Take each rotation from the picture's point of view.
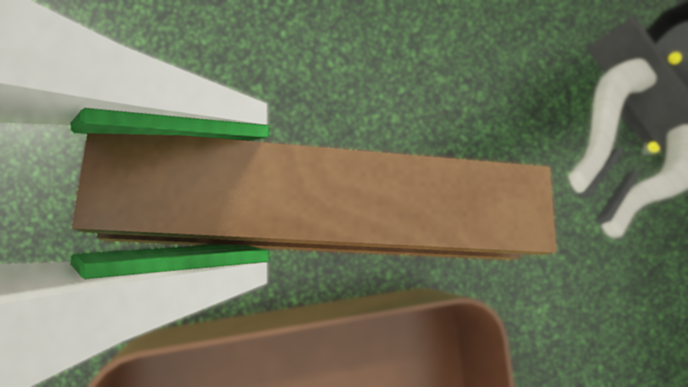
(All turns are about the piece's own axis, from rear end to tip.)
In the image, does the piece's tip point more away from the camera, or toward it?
away
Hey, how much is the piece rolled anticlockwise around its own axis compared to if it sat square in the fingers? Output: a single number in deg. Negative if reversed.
12.8
